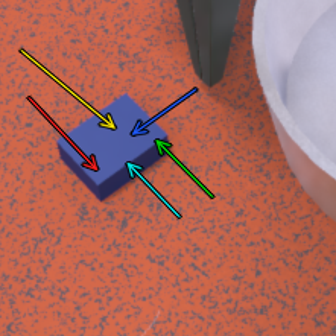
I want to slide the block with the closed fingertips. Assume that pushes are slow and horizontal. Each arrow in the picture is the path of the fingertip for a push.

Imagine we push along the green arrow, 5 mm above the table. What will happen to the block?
It slides, and turns counterclockwise by about 20° (seen from above).
